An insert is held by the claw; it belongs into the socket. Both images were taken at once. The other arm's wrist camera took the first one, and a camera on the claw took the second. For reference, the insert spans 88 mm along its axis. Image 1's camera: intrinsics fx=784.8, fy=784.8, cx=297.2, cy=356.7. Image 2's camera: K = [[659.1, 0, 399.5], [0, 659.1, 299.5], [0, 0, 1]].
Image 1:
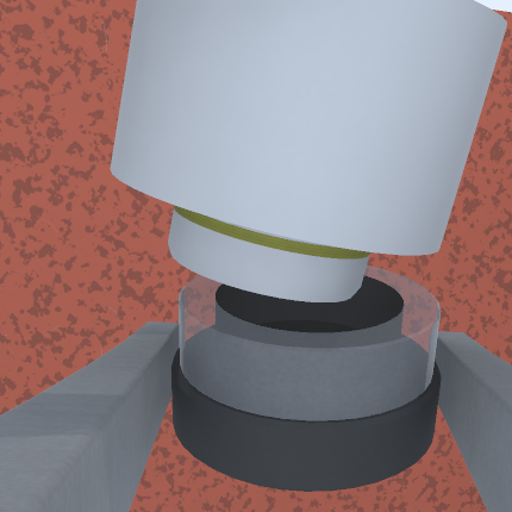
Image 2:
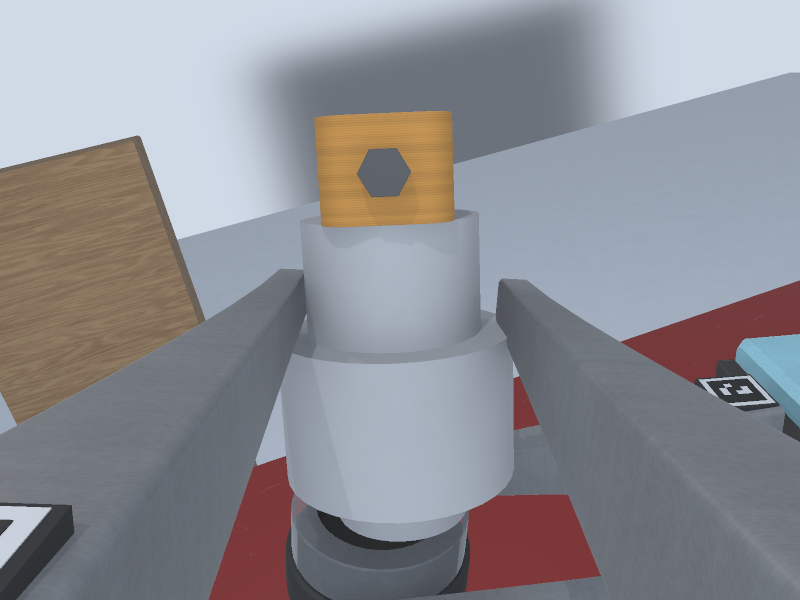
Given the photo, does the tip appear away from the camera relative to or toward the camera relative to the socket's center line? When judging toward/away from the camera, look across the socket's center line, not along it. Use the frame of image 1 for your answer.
Toward
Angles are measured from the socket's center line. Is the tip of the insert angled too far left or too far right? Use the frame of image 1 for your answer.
Too far left
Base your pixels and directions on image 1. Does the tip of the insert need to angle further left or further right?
Further right
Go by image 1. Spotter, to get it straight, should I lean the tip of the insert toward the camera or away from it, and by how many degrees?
Away from the camera, 6°
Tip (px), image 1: [263, 270]
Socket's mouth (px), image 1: [309, 296]
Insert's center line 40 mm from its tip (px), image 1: [324, 5]
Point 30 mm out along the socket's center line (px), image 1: [318, 112]
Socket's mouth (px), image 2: [380, 502]
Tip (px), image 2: [402, 505]
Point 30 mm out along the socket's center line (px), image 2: [385, 399]
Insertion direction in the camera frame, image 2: [-0.05, 0.92, 0.39]
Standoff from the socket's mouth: 6.0 mm
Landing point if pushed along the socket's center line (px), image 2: [401, 525]
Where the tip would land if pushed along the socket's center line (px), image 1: [262, 305]
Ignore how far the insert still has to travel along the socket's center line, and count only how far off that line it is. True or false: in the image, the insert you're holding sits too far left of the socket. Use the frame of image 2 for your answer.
False
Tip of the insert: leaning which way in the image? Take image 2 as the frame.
Right
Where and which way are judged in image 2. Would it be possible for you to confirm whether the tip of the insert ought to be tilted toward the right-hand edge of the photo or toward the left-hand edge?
It ought to be tilted toward the left-hand edge.
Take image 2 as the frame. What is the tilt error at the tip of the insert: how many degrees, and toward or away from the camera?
11° toward the camera
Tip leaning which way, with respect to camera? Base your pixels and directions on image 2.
Toward the camera.
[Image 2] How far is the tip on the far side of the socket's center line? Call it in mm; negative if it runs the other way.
-7.7
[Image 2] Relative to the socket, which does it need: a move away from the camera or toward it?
away
